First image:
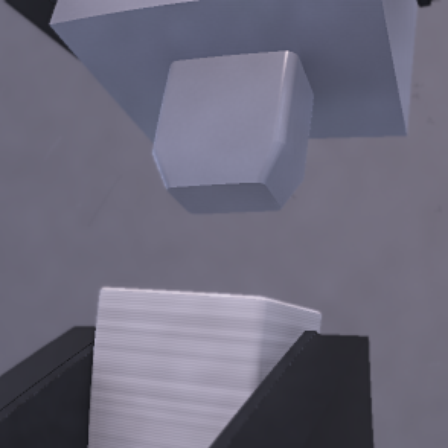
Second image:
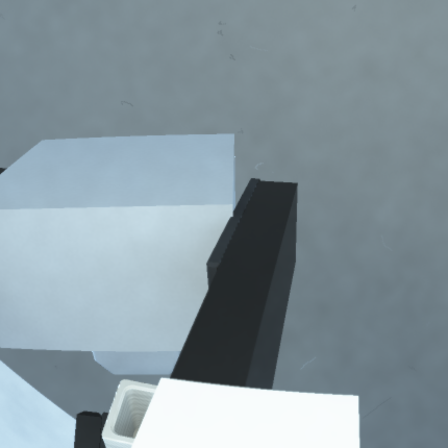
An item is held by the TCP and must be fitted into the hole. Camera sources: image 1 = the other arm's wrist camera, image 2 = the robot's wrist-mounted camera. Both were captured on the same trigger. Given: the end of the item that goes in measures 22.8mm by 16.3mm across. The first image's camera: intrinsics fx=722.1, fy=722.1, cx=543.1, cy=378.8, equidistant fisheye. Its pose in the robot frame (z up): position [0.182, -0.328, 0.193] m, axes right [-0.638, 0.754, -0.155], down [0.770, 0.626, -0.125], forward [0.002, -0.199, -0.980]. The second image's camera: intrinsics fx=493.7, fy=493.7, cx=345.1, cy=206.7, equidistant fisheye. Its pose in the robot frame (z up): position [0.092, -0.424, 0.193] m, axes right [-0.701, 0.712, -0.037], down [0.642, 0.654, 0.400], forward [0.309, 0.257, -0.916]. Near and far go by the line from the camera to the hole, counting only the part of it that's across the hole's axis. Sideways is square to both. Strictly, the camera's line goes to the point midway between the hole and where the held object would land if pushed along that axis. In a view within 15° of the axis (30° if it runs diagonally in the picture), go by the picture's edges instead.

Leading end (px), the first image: (224, 199)
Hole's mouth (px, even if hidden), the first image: (212, 299)
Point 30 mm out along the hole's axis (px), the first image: (242, 107)
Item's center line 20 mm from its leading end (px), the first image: (241, 91)
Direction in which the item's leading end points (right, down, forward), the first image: [0.01, 0.99, -0.14]
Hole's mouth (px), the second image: (157, 415)
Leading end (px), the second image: (143, 359)
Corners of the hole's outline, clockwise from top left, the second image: (126, 385), (202, 399), (192, 447), (111, 431)
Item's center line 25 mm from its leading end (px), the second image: (128, 280)
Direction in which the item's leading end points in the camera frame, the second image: [-0.06, 0.92, 0.39]
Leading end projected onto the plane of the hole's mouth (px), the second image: (149, 396)
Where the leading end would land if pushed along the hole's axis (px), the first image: (210, 302)
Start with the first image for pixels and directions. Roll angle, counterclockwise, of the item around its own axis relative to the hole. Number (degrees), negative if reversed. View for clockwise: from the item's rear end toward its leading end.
+9
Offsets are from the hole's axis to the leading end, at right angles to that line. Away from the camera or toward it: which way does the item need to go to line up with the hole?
toward
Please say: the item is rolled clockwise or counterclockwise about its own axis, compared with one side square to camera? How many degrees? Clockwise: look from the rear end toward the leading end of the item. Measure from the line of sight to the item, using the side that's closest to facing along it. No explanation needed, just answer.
22 deg clockwise
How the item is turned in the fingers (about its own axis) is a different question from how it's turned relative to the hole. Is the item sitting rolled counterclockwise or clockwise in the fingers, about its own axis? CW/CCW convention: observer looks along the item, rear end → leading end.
Counterclockwise
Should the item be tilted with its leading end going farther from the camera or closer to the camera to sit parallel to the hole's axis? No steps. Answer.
Farther
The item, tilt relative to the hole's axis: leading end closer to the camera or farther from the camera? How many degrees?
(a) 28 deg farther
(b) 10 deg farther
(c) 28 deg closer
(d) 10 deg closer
d
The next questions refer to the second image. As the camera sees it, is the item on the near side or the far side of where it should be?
the far side
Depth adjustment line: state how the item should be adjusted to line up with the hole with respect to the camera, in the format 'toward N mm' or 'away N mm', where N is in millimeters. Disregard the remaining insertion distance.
toward 7 mm
